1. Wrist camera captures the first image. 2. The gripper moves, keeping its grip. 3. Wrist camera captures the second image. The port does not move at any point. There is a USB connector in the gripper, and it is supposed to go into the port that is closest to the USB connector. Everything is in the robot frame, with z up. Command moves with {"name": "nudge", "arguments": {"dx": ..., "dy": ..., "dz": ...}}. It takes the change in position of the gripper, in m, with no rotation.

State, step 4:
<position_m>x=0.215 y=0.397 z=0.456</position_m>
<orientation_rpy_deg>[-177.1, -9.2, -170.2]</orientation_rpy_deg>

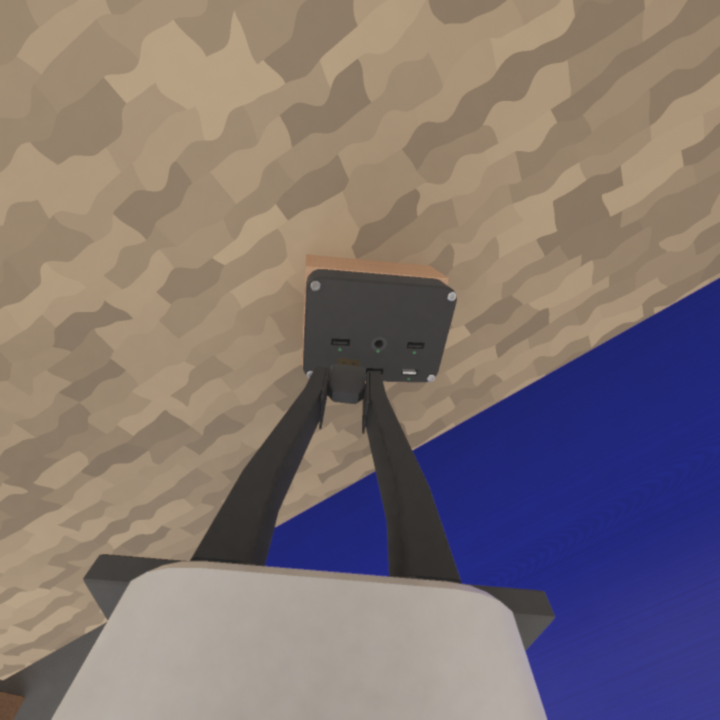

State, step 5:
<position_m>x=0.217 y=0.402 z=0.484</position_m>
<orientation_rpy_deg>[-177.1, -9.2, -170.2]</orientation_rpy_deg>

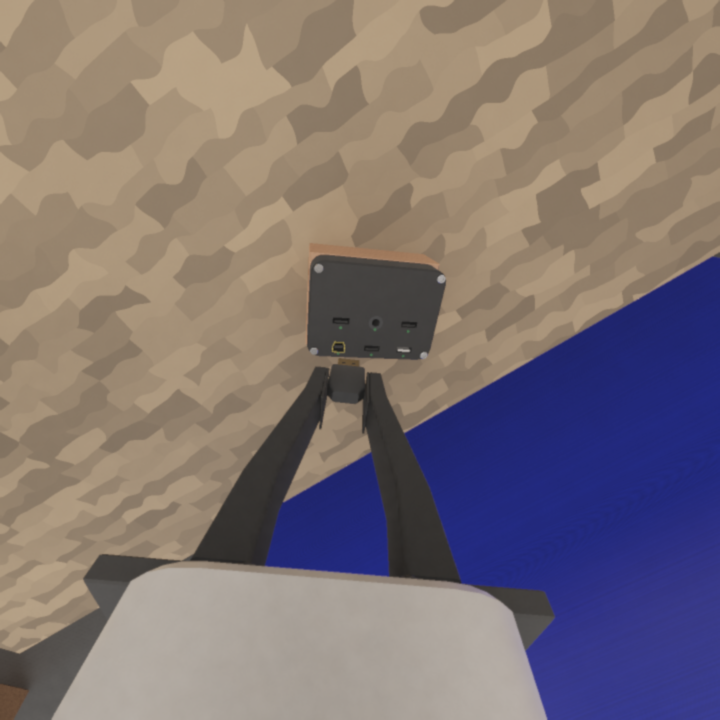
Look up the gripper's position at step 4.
x=0.215 y=0.397 z=0.456
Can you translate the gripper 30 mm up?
{"name": "nudge", "arguments": {"dx": 0.000, "dy": 0.000, "dz": 0.030}}
